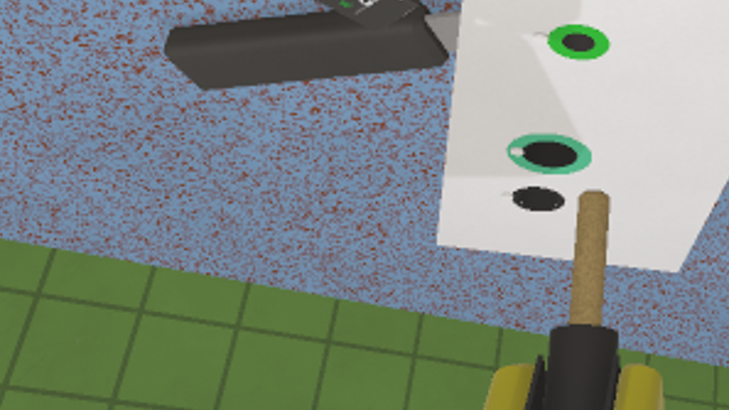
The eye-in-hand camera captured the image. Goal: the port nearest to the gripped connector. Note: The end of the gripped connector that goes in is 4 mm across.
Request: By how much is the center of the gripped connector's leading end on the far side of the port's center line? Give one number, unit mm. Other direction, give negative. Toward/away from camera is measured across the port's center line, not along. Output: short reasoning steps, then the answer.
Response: Tip at [594, 193], port at [578, 42]
Gap along the axis ≈ 20.5 mm
Pushed straight in, it lands at [607, 60]
Its miss has a component of 15.0 px away from the camera
Scale that way ≈ 4.13 px/mm
Offset = 15.0 / 4.13 = 3.6 mm
Answer: 3.6
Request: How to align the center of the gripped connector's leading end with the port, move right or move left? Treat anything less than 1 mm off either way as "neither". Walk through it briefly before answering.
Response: Tip at [594, 193], port at [578, 42]
Gap along the axis ≈ 20.5 mm
Pushed straight in, it lands at [607, 60]
Its miss has a component of 30.1 px right
Scale that way ≈ 7.47 px/mm
Offset = 30.1 / 7.47 = 4.0 mm
Answer: Left
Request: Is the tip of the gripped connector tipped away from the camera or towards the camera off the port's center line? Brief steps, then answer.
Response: Tip at [594, 193]
20 mm back along its center line: [583, 349]
If it were straight, that would be at [580, 344]
The difference has a component of 6.0 px away from the camera
At about 2.94 px/mm, that's 6.0 / 2.94 = 2.0 mm
Its back end leans asin(2.0 / 20) = 6° that way, so its tip points towards the camera
Answer: Towards
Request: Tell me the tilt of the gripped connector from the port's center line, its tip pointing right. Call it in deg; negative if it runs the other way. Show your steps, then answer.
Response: Tip at [594, 193]
20 mm back along its center line: [583, 349]
If it were straight, that would be at [580, 344]
The difference has a component of 3.2 px right
At about 8.49 px/mm, that's 3.2 / 8.49 = 0.4 mm
Its back end leans asin(0.4 / 20) = 1° that way, so its tip points left
Answer: -1
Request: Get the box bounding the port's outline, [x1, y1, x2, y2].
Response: [562, 33, 595, 51]
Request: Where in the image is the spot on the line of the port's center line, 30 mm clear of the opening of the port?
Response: [556, 247]
